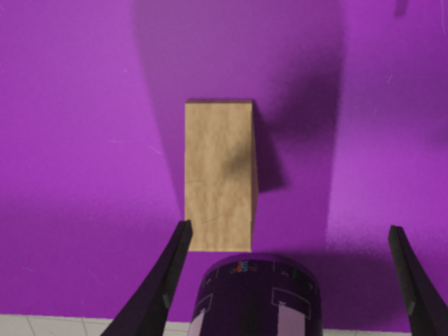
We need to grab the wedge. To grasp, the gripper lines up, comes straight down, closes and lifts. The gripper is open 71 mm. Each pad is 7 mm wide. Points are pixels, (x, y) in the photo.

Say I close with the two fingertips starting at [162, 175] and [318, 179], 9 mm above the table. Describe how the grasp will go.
It's held firmly, and lifts cleanly.
